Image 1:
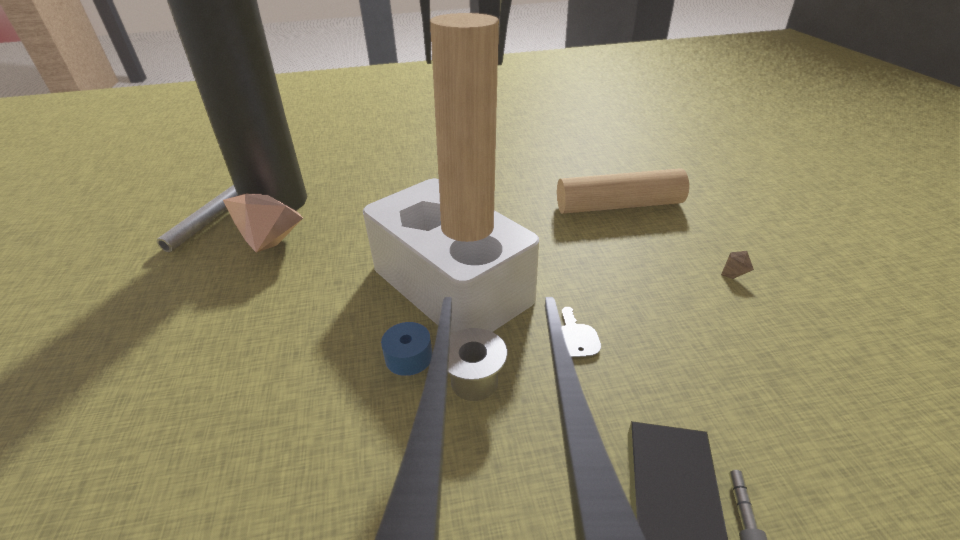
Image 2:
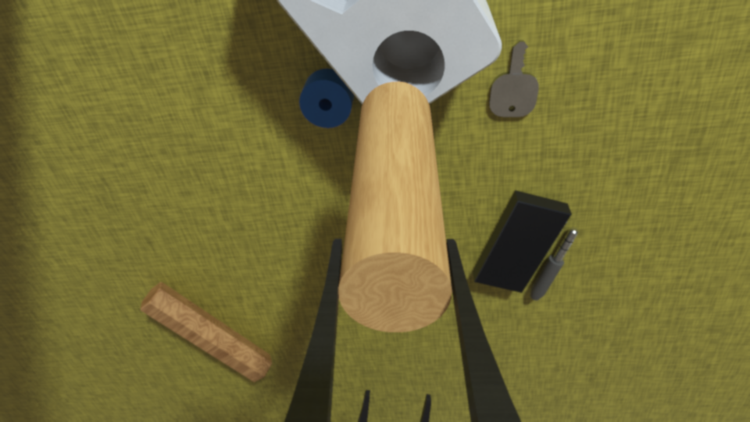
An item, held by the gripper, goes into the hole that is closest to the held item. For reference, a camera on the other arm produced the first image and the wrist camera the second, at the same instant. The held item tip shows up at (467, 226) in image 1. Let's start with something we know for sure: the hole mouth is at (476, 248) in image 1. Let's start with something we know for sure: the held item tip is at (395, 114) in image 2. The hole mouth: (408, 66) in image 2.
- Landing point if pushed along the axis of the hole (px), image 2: (397, 90)
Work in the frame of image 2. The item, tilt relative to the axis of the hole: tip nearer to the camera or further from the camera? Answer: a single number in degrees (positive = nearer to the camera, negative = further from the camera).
-1.2
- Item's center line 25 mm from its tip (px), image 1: (466, 188)
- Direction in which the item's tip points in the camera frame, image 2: [0.03, -0.60, 0.80]
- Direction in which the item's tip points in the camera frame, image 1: [0.00, 0.79, 0.61]
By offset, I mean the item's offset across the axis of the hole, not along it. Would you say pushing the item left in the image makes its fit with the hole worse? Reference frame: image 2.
Yes
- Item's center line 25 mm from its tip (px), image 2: (395, 142)
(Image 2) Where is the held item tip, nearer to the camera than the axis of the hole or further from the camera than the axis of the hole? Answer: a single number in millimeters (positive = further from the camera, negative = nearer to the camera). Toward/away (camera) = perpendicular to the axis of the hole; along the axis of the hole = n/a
+12
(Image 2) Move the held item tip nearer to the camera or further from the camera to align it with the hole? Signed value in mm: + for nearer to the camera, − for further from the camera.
+12
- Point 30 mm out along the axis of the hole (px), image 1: (474, 208)
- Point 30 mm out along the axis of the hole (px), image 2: (407, 94)
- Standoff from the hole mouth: 25 mm
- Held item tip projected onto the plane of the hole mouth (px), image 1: (469, 260)
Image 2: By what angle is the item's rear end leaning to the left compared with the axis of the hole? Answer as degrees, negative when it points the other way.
-1.9
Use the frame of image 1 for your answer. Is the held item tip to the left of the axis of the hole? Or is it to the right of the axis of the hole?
Left
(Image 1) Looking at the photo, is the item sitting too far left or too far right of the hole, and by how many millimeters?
Too far left, 5 mm
